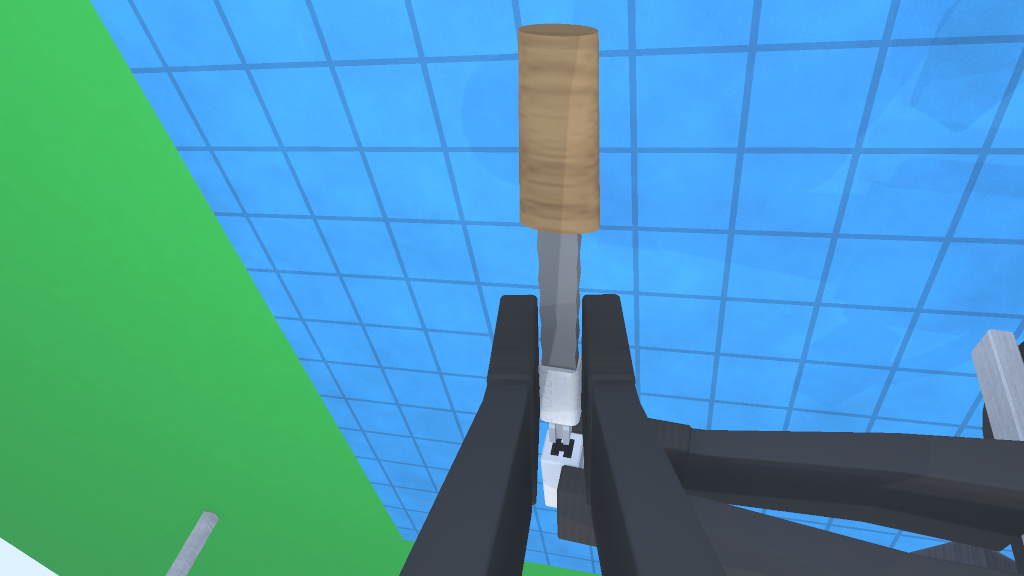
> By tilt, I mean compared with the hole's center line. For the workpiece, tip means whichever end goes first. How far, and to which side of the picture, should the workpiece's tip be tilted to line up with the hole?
2° to the right
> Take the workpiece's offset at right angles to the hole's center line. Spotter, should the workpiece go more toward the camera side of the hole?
No
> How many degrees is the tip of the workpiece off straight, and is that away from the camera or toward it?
5°, toward the camera
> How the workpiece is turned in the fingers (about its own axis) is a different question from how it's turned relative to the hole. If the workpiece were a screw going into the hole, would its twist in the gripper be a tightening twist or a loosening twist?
It would be a tightening twist of 11 degrees.
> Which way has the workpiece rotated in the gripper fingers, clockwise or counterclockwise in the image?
Clockwise
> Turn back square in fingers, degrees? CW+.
-11°
